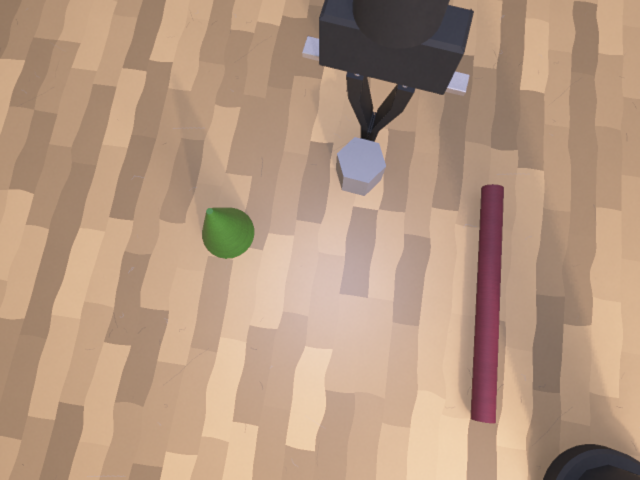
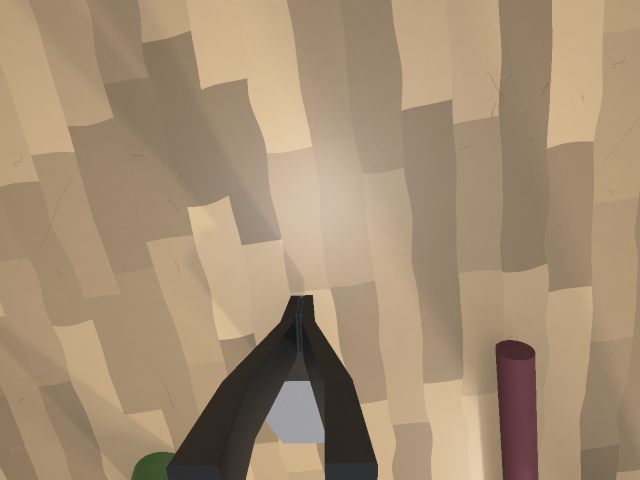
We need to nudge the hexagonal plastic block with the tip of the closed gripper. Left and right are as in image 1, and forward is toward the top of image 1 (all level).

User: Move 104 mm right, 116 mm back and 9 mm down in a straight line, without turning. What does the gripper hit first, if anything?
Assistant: The hexagonal plastic block
